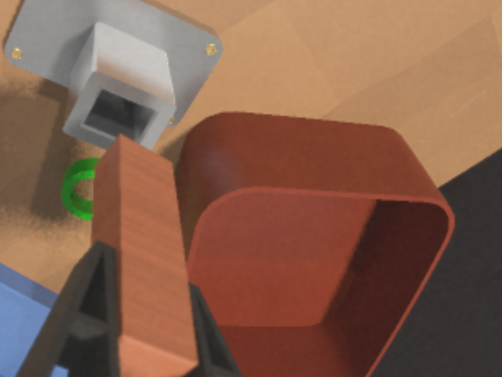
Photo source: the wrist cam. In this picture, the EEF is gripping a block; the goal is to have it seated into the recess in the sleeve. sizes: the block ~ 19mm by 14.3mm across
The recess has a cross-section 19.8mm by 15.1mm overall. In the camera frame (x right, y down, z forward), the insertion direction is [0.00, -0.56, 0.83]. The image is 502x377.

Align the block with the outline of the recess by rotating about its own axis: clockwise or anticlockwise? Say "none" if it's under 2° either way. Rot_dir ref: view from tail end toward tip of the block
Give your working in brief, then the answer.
Across its tip, its midline runs from (108, 149) to (156, 175)
Matched to the recess, that would run from (107, 152) to (158, 173)
So it's rolled about 7° clockwise
Answer: anticlockwise

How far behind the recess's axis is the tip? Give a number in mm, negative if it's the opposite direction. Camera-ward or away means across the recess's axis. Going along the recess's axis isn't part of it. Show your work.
Tip at (133, 162), recess at (119, 119)
Gap along the axis ≈ 22.9 mm
Pushed straight in, it lands at (131, 124)
Its miss has a component of 5.7 px away from the viewer
Scale that way ≈ 2.54 px/mm
Offset = 5.7 / 2.54 = 2.2 mm
Answer: 2.2

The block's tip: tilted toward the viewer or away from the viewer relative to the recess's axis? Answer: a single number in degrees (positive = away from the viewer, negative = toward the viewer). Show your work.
Tip at (133, 162)
50 mm back along its center line: (138, 280)
If it were straight, that would be at (138, 280)
The difference has a component of 0.0 px away from the viewer
At about 2.86 px/mm, that's 0.0 / 2.86 = 0.0 mm
Its tail end leans asin(0.0 / 50) = 0° that way
Answer: 0

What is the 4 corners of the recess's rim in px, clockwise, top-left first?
(102, 89), (155, 112), (135, 146), (83, 125)

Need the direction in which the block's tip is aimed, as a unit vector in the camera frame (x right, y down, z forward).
[0.00, -0.56, 0.83]
